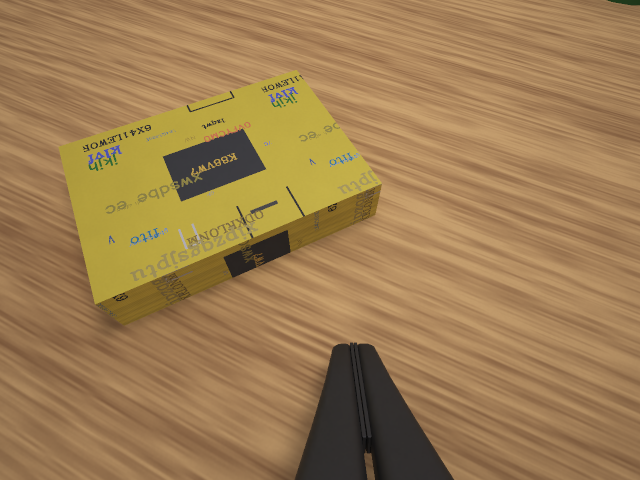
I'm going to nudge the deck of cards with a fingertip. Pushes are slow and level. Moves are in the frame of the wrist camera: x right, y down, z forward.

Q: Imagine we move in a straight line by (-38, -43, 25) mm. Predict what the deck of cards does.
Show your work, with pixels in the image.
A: The push goes from (353, 349) to (239, 207).
In the image, it goes mostly up.
The center of mass is at (221, 181).
The push's line passes through the center of mass.
Pushing up, through the center of mass, slides it with almost no turn.
Answer: It slides along with almost no turn.
